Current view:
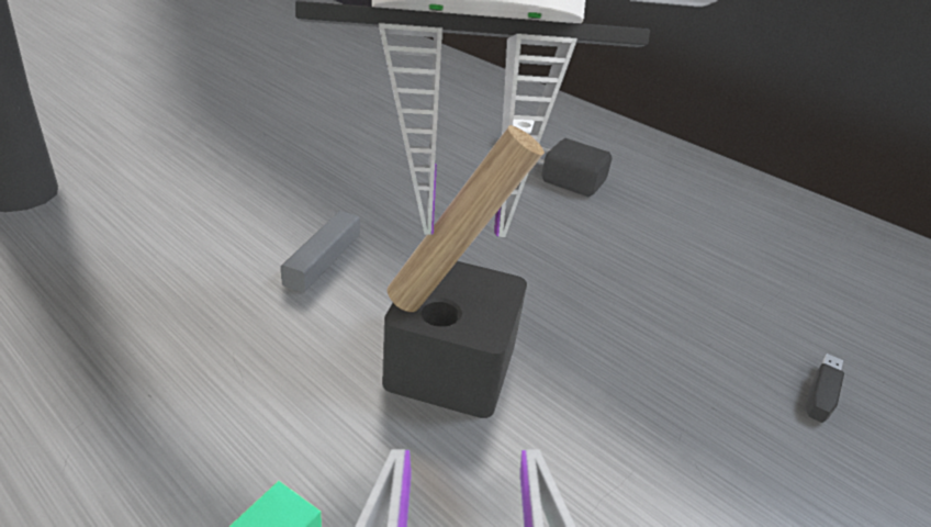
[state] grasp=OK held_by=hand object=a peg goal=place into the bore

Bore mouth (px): (440, 311)
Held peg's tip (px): (403, 297)
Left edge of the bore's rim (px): (421, 310)
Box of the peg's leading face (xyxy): [387, 283, 419, 311]
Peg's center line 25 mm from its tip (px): (434, 257)
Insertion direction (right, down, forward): [-0.10, 0.80, 0.60]
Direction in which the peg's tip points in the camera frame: [-0.56, 0.68, 0.47]
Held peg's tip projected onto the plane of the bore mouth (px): (402, 308)
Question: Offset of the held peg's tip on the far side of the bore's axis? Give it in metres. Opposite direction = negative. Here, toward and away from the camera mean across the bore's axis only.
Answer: 0.001
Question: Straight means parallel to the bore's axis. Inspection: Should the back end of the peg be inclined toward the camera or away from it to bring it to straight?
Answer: The back end should be inclined 2° toward the camera.
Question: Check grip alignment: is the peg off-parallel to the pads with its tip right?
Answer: No
